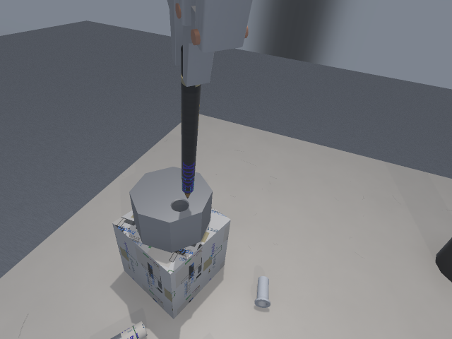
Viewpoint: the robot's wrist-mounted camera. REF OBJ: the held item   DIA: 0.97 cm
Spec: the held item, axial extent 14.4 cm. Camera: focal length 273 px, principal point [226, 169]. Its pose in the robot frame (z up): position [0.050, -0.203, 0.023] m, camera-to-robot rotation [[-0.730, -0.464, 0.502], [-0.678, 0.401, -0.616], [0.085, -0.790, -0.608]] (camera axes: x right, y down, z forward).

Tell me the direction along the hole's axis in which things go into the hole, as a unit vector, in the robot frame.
[0.00, 0.00, -1.00]
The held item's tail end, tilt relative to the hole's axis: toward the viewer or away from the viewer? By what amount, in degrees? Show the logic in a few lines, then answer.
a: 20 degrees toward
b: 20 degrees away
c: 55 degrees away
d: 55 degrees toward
Lower end at [187, 198]
50 mm back along its center line: [188, 166]
If it were straight, that would be at [187, 149]
The difference has a component of 13.6 px toward the viewer
At about 0.79 px/mm, that's 13.6 / 0.79 = 17.2 mm
Its tail end leans asin(17.2 / 50) = 20° that way, so its lower end points away from the viewer
Answer: a
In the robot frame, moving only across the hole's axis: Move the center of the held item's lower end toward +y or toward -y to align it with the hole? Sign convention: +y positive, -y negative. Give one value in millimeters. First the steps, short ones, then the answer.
Move to the right ≈ -6.5 mm, along [-0.64, -0.77, 0.00]
Move away from the viewer ≈ -2.0 mm, along [0.77, -0.64, 0.00]
y: -6.5 × -0.77 + -2.0 × -0.64 = 6.3 mm
Answer: +6.3
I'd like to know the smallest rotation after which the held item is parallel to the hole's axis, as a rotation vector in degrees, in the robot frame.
[12, 16, 0]
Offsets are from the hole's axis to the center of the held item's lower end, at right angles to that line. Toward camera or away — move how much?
2.0 mm toward the camera.
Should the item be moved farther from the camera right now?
No
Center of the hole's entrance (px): [180, 205]
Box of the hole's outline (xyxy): [171, 199, 188, 211]
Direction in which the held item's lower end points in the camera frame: [-0.13, 0.53, 0.84]
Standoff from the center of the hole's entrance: 6.2 mm
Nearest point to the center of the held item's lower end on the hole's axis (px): [179, 199]
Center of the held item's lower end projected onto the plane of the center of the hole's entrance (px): [187, 203]
